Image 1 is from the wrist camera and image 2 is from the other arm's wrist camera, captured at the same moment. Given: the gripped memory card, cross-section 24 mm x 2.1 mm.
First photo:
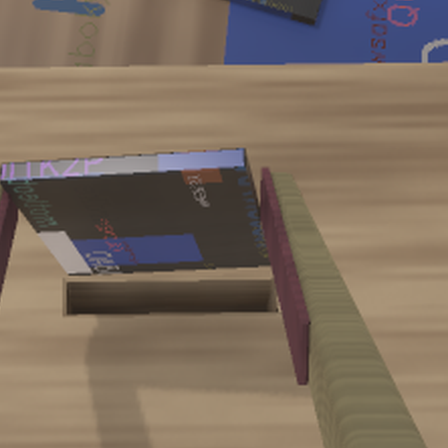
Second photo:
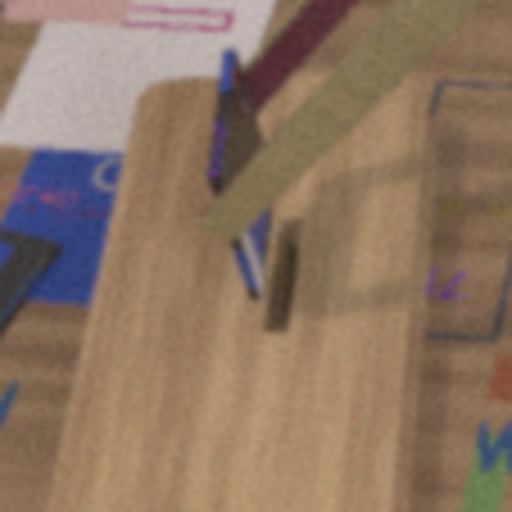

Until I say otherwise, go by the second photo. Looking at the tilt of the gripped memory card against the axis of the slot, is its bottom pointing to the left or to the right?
right
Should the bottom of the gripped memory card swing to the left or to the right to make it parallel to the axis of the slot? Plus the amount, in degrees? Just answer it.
left, 3°
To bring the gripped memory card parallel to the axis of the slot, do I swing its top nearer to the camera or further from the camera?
further
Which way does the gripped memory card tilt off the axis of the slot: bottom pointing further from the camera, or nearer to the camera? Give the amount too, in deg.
further, 9°
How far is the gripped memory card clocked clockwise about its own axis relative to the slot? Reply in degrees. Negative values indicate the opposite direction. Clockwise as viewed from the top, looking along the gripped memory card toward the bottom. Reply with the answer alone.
1
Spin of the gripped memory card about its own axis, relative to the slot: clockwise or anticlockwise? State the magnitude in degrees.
clockwise, 1°
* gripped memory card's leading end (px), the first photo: [169, 263]
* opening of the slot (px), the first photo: [171, 295]
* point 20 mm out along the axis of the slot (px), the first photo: [176, 246]
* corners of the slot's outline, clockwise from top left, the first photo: [66, 281], [276, 278], [278, 310], [66, 313]
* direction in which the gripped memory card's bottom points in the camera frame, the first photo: [0.17, 0.47, 0.87]
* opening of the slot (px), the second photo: [282, 272]
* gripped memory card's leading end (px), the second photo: [263, 239]
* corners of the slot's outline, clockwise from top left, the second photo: [278, 218], [302, 218], [286, 329], [262, 330]
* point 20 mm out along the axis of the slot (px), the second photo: [261, 182]
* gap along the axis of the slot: 8 mm
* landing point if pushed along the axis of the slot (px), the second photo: [272, 275]
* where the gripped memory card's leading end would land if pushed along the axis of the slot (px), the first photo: [168, 281]
